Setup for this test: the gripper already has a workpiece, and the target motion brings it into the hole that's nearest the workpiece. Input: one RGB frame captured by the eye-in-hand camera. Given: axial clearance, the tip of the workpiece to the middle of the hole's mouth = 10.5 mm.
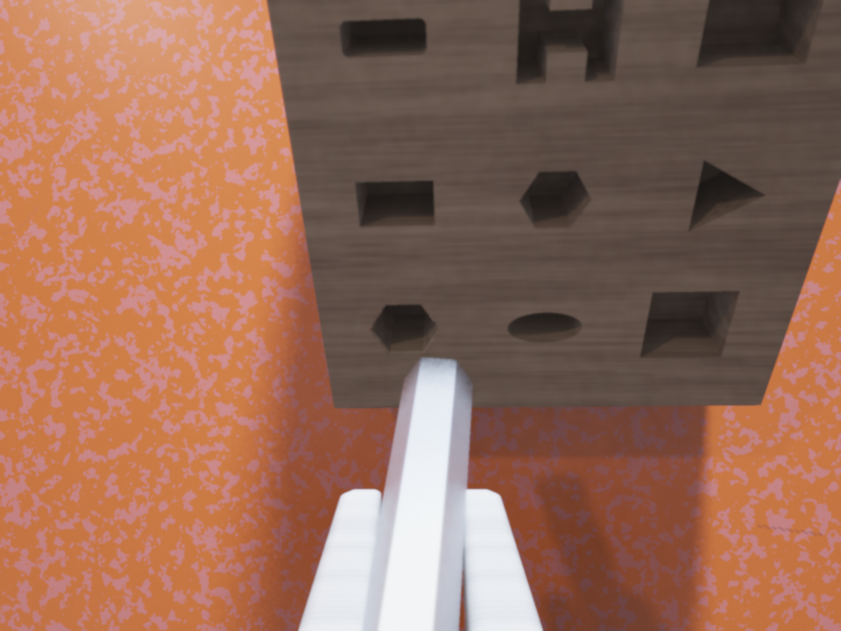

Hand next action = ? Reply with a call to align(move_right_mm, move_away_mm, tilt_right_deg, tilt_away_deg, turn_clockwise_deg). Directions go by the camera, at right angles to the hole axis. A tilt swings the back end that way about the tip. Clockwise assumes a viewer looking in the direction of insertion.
align(-5.3, -0.6, 4, -1, -3)
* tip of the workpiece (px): (438, 381)
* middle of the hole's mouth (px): (404, 329)
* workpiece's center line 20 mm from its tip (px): (424, 498)
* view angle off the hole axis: 38°
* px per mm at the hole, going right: 6.6
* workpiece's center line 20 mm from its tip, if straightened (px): (436, 498)
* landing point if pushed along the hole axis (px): (439, 334)
